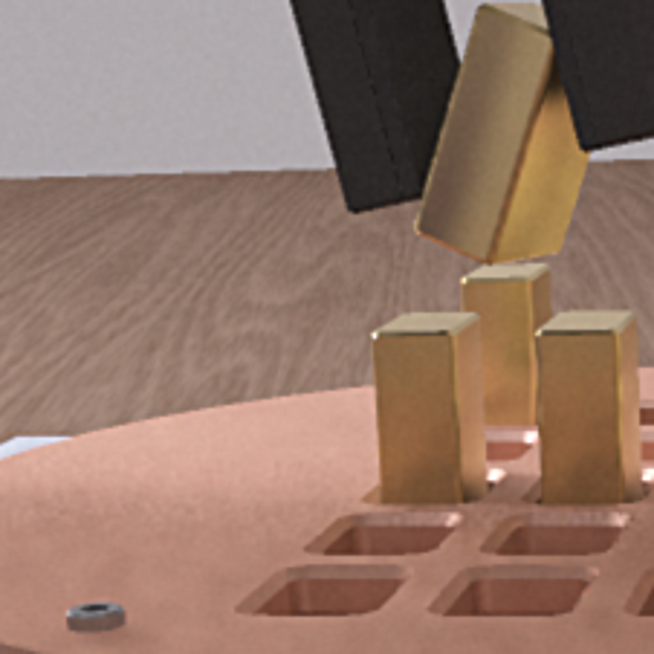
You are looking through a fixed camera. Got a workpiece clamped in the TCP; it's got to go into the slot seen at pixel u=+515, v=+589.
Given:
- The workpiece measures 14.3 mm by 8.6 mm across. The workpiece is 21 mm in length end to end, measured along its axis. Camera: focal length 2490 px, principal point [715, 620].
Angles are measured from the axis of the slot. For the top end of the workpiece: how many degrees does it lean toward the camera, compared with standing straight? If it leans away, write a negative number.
+9°

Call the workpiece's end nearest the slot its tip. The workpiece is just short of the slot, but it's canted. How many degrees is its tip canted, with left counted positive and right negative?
+19°

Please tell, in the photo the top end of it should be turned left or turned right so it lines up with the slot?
left

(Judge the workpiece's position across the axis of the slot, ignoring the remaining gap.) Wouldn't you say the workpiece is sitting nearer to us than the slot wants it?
No

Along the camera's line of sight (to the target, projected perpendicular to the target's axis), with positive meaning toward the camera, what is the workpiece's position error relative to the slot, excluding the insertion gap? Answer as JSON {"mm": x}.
{"mm": -19}

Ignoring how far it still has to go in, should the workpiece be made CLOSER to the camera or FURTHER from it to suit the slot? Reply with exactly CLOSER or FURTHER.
CLOSER

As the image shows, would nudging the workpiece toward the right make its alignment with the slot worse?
No

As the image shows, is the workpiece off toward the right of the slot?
No

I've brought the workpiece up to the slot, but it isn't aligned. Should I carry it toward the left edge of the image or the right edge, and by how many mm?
The right edge, 1 mm
